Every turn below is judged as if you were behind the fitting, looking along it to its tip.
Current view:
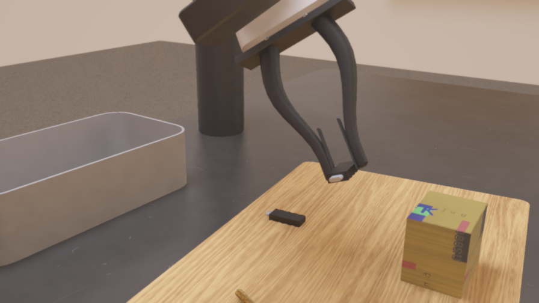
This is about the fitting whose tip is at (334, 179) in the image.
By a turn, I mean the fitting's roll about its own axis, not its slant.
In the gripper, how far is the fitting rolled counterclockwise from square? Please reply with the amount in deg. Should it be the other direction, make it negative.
+14
